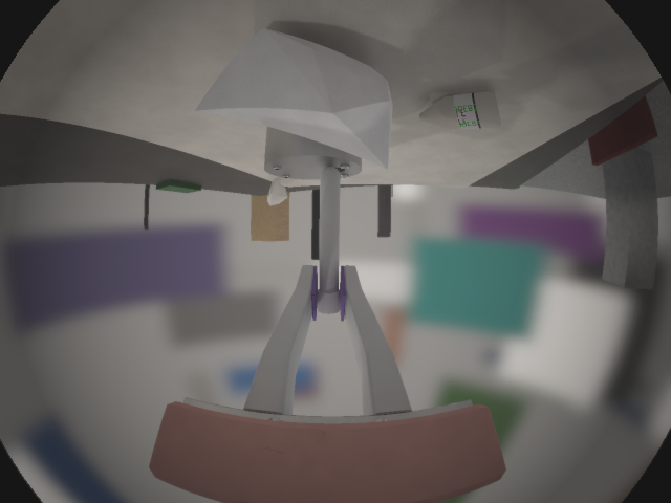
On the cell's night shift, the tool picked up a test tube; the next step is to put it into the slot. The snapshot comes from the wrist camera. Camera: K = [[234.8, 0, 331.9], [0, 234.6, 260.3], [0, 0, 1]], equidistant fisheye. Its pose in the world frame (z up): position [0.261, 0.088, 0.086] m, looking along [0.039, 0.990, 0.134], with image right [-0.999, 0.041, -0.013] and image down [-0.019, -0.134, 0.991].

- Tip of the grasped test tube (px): (330,166)
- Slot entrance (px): (334,169)
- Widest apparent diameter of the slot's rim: 21 px
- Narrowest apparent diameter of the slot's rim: 5 px
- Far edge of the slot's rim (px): (334,172)
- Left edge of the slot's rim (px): (324,169)
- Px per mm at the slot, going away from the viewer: 0.4
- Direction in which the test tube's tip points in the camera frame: [0.01, -0.99, -0.13]
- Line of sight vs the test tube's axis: 75 degrees
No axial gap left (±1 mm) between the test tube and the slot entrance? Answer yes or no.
Yes
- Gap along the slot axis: 0.2 mm
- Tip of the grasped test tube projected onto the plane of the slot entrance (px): (330,166)
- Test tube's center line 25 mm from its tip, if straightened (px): (329,205)
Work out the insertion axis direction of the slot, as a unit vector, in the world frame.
[0.00, 0.00, -1.00]
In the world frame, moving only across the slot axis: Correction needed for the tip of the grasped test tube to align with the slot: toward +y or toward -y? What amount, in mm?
Unclear from this view: somewhere between 5.0 mm +y and 18.0 mm +y. A closer look or another angle would help.
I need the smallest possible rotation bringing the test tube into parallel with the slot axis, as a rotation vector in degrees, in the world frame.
[0, 0, 0]
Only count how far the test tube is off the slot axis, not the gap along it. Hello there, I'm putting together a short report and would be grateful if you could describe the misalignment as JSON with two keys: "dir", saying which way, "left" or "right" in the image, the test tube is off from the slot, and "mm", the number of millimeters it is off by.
{"dir": "left", "mm": 2.8}
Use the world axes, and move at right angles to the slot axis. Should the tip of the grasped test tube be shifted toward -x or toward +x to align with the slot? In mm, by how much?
2.5 mm -x
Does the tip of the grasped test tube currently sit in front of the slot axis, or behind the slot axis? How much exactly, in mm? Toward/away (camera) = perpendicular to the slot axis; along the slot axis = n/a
Can't tell exactly from this view: somewhere between 16.0 mm in front and 3.0 mm in front. I'd look again from closer, or from another side.
